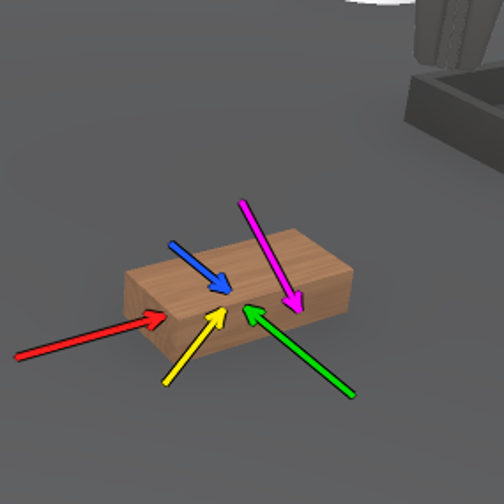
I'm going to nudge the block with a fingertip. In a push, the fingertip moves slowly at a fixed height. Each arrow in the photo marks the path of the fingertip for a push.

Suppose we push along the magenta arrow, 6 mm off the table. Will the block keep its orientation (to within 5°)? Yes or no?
No

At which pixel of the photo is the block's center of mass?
[238, 292]

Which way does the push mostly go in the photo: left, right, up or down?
down

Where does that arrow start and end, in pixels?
From [242, 202] to [298, 309]
